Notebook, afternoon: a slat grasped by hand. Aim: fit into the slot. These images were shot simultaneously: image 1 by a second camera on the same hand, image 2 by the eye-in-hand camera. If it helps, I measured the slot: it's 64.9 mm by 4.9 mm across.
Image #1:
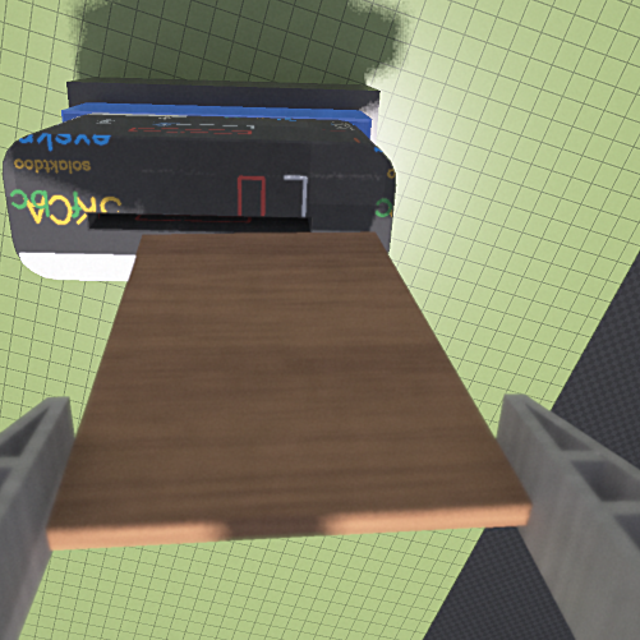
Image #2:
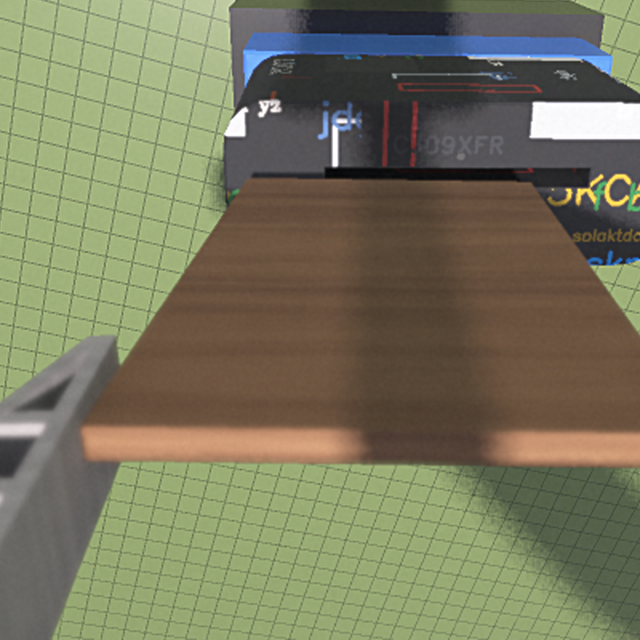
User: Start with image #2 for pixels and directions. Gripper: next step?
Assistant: Swing the slat's tail end 6.4 degrees to the far side, pivoting on its tip. Shift the slat 16.3 mm right and 7.3 mm to the far side. Then push it straight in.

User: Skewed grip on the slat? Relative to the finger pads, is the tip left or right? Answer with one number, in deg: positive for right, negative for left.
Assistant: 2.5
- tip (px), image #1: (260, 239)
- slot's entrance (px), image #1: (200, 223)
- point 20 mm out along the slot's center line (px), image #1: (191, 244)
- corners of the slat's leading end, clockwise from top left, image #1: (142, 234), (375, 231), (374, 245), (143, 247)
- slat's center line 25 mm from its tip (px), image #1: (265, 280)
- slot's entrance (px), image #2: (459, 177)
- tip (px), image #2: (389, 188)
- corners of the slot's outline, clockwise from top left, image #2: (324, 167), (591, 168), (588, 187), (324, 187)
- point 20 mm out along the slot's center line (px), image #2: (473, 209)
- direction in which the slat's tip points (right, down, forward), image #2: [0.00, -0.30, 0.96]
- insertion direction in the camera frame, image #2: [-0.07, -0.38, 0.92]
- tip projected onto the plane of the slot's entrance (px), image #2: (385, 173)
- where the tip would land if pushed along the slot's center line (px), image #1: (261, 229)

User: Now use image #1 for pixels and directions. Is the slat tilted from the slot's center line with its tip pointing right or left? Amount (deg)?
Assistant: 5.2 degrees left

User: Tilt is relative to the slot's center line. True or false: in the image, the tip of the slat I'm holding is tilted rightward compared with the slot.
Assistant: False
